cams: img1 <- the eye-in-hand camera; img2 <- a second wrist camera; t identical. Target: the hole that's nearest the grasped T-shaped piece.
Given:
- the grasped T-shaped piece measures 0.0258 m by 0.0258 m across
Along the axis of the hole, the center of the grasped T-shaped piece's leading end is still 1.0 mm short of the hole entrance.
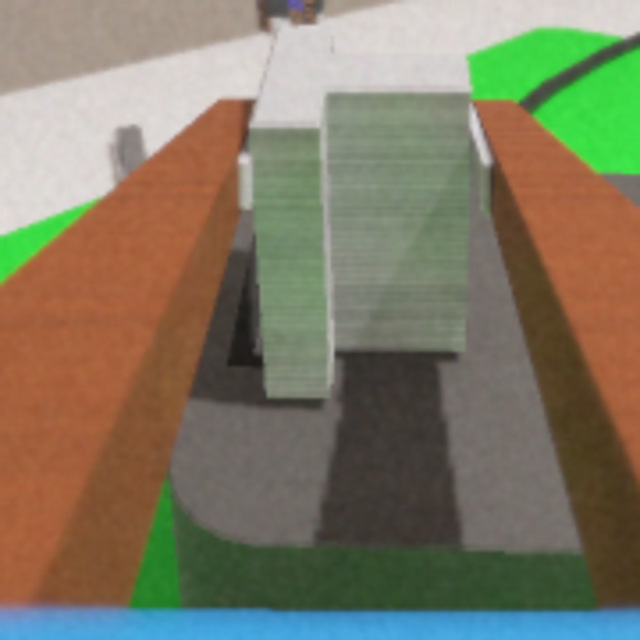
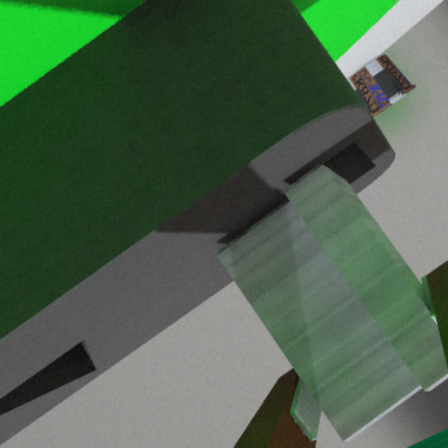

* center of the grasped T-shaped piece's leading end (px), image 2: [278, 211]
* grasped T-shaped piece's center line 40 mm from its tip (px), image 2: [405, 392]
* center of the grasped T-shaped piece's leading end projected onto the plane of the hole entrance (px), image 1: [370, 333]
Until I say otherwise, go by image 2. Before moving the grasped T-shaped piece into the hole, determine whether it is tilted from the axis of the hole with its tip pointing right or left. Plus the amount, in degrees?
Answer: left, 1.7°
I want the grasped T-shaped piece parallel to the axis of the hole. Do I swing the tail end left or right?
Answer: left
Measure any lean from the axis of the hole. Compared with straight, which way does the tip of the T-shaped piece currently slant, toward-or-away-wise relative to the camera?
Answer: Toward the camera
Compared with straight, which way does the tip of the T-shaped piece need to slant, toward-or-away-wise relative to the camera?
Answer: Away from the camera
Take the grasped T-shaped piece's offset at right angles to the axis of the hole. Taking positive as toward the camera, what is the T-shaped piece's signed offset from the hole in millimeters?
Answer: +7.6 mm
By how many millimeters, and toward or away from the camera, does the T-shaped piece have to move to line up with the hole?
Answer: 7.6 mm away from the camera.
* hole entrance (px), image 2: [306, 197]
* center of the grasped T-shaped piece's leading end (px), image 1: [370, 328]
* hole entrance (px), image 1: [341, 289]
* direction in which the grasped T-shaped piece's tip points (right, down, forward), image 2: [-0.59, -0.80, 0.14]
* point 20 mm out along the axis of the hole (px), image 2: [362, 281]
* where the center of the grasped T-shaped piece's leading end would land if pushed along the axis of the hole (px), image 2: [275, 207]
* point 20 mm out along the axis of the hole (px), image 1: [340, 176]
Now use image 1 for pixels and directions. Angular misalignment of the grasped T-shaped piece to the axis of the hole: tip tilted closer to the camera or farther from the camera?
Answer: closer
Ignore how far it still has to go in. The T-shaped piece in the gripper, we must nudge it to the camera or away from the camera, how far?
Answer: Away from the camera, 8.6 mm.
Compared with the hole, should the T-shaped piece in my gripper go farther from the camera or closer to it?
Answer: It should go farther from the camera.
